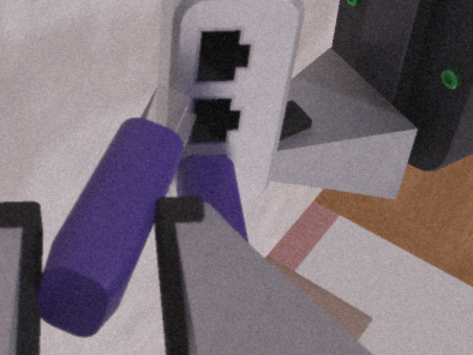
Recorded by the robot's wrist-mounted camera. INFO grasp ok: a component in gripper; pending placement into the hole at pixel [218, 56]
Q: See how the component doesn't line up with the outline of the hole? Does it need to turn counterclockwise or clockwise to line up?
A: counterclockwise

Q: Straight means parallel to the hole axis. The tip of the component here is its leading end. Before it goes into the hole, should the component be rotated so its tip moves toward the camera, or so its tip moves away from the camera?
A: It should be rotated so its tip moves toward the camera.

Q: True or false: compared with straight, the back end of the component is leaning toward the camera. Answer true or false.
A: true

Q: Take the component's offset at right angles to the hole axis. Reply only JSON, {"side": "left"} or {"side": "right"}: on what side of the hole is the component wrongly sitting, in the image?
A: {"side": "left"}

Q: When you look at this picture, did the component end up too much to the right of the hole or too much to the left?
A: left

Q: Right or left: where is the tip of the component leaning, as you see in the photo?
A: right

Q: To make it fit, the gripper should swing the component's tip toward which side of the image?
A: Left

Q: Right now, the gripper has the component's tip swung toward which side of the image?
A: Right

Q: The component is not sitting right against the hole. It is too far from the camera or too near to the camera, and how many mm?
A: Too far from the camera, by 8 mm.

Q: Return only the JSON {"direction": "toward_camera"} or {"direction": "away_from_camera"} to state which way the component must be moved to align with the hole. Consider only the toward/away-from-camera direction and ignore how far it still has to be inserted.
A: {"direction": "toward_camera"}

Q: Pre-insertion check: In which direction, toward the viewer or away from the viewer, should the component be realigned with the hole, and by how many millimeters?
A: Toward the viewer, 8 mm
